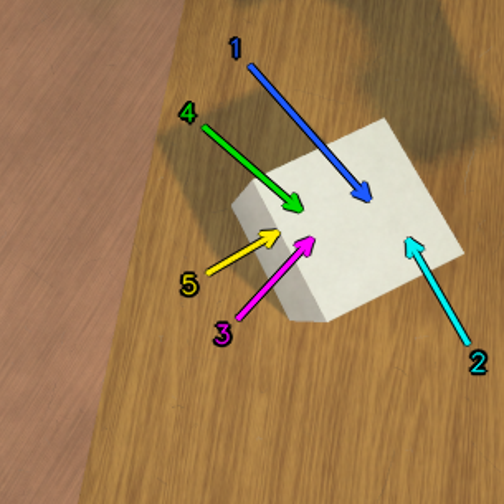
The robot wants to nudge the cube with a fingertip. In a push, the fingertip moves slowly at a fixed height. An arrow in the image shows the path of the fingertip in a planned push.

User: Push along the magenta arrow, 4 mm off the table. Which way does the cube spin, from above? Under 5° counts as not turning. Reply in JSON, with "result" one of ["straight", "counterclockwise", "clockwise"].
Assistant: {"result": "straight"}
